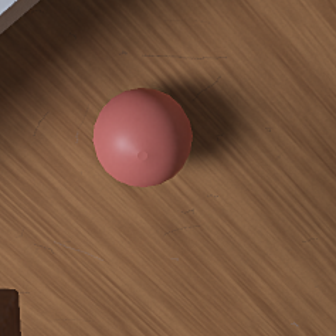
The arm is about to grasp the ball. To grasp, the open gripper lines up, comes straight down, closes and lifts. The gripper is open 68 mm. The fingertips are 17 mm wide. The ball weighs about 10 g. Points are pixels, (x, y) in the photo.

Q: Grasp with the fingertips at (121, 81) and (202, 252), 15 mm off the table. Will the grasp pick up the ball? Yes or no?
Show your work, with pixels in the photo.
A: Way in: clear.
The fingers overlap it by 17 mm from their tips.
Width at the pads: 31 mm
Once gripped, the pads press on it head-on.
Weight: about 10 g
Center of mass: (142, 137), 2 mm horizontally from the middle of where it's gripped
The pads can hold that.
Answer: Yes
